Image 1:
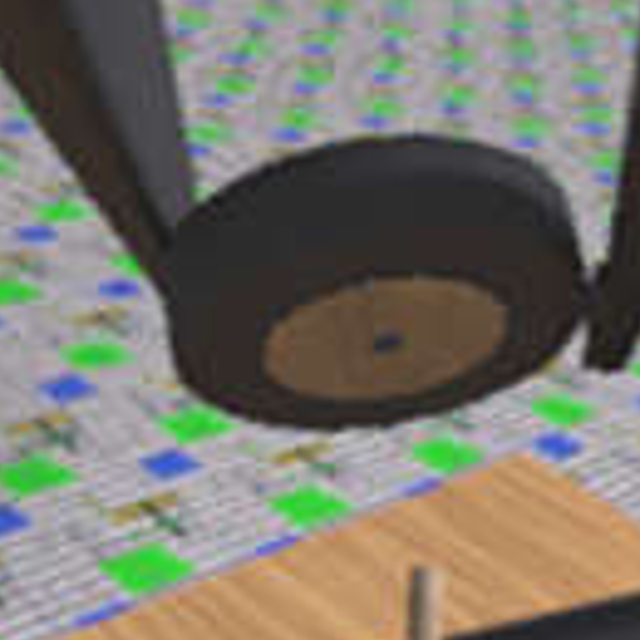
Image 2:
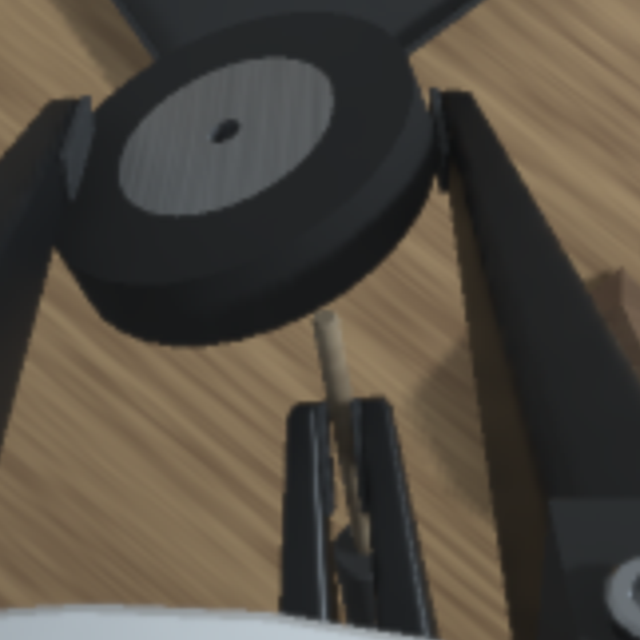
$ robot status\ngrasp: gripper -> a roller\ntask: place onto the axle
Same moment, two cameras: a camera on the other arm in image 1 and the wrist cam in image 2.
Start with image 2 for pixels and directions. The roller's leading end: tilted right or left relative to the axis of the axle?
right
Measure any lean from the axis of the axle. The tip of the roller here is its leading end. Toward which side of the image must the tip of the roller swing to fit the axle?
Left
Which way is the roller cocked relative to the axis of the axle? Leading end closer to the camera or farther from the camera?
farther
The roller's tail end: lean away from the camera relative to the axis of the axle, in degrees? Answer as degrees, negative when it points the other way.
-2
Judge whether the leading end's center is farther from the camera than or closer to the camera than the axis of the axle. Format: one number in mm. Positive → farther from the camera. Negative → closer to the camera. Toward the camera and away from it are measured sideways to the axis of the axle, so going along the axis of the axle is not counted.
-4.1
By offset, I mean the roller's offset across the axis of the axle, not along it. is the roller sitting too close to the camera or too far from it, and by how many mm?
too close to the camera, 4.1 mm
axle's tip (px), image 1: (425, 569)
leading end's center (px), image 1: (386, 344)
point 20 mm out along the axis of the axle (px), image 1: (430, 413)
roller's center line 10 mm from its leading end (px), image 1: (372, 270)
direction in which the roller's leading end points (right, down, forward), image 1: [0.20, 0.93, -0.31]
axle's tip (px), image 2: (324, 317)
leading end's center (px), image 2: (257, 195)
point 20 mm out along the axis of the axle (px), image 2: (304, 207)
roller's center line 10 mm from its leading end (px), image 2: (228, 138)
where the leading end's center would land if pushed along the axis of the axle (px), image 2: (288, 345)
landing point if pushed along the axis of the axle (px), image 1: (377, 552)
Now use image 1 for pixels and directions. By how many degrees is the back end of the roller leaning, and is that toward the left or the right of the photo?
12°, toward the left.
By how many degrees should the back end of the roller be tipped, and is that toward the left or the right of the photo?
12°, toward the right.
